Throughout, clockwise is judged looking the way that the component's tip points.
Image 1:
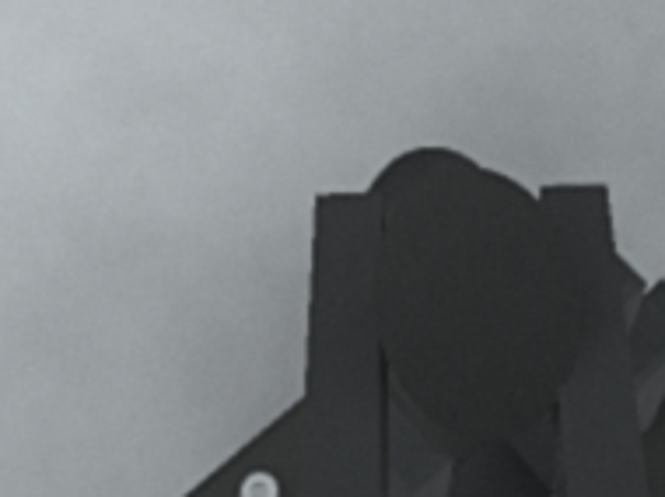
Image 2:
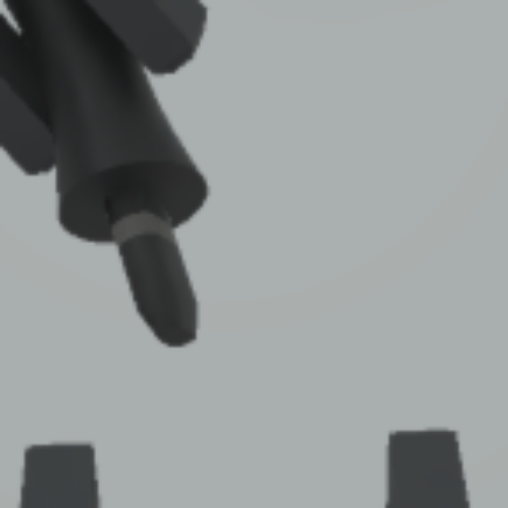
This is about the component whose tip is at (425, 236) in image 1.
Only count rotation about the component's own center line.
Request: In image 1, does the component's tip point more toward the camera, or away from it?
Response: Away
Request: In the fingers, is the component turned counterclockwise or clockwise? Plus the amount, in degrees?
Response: Counterclockwise, 9.5°
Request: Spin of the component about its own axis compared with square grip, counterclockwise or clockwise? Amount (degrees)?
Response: Counterclockwise, 9.5°
